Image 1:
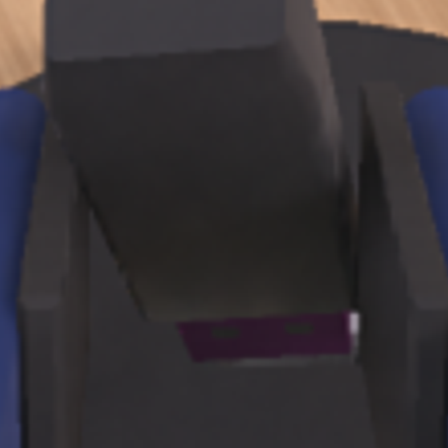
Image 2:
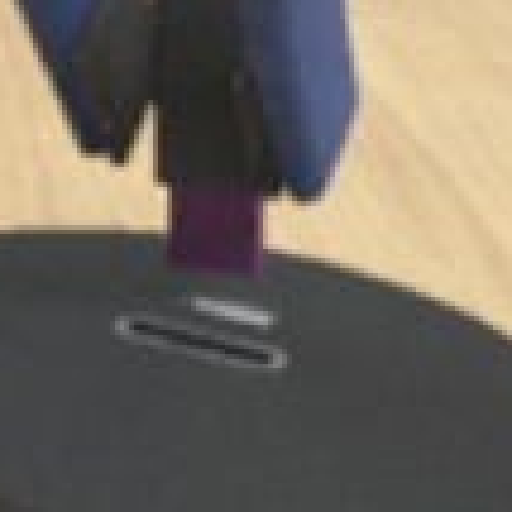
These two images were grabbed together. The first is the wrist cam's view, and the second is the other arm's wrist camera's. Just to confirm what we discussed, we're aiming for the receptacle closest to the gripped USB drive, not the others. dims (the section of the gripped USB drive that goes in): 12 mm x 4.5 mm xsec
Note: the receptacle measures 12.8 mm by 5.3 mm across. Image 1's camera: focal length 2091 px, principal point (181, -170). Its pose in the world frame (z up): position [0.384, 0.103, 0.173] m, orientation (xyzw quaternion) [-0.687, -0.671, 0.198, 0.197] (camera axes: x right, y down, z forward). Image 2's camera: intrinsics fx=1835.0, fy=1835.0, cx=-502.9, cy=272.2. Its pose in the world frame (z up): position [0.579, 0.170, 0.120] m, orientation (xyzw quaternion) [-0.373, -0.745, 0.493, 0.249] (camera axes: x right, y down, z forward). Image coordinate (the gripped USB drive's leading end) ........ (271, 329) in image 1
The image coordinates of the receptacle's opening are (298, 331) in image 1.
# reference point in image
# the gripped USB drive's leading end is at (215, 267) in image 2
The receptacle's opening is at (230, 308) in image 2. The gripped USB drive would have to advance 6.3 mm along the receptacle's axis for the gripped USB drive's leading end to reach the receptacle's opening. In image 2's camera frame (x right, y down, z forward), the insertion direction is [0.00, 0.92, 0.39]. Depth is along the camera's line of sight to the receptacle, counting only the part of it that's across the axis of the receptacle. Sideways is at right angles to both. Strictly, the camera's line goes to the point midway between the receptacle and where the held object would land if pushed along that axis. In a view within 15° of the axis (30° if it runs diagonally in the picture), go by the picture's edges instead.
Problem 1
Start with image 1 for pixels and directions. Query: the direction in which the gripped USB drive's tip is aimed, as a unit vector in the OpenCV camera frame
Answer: [0.16, 0.56, 0.81]

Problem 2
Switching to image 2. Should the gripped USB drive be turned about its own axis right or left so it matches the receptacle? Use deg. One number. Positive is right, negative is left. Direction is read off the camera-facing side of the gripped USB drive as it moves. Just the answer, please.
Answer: 1

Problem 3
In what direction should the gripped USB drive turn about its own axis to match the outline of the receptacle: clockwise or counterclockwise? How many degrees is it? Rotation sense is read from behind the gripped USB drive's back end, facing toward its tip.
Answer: Counterclockwise, 1°

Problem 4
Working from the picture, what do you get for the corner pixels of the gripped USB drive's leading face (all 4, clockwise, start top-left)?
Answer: (166, 267), (177, 258), (265, 267), (255, 276)

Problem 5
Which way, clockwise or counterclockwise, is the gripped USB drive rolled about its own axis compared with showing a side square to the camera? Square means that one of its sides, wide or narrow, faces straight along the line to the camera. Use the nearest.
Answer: Clockwise

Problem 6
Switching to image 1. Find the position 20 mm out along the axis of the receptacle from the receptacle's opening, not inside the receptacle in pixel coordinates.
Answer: (310, 235)

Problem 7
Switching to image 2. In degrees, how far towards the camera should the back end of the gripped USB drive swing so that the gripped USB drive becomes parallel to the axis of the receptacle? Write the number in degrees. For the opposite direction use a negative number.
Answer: 4

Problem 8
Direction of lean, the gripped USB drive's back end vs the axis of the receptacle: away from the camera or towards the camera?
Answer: Away

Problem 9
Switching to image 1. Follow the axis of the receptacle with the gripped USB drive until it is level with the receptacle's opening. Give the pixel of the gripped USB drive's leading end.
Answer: (269, 357)

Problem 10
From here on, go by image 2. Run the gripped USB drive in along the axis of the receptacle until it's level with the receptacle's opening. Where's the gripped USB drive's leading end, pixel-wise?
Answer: (208, 309)

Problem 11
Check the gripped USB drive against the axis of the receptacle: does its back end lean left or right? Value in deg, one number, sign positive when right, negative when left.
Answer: -8

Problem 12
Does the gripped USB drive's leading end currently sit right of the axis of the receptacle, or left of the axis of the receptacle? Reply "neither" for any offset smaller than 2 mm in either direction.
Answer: Left

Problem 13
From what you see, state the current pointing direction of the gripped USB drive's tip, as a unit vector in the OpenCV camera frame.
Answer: [0.09, 0.96, 0.27]

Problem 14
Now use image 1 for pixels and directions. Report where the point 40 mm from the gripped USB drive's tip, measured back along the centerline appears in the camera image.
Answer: (188, 77)

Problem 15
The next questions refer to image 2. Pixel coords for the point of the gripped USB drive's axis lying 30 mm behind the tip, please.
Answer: (219, 52)

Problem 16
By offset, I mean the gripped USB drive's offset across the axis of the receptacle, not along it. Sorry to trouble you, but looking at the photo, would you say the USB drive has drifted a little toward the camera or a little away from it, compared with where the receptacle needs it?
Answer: toward

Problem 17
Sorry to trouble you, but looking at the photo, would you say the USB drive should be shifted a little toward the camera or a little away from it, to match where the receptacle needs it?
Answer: away

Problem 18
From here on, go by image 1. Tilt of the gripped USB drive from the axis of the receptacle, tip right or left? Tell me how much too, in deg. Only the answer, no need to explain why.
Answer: Right, 9°

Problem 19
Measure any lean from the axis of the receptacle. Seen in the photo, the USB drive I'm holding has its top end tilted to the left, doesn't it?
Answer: Yes
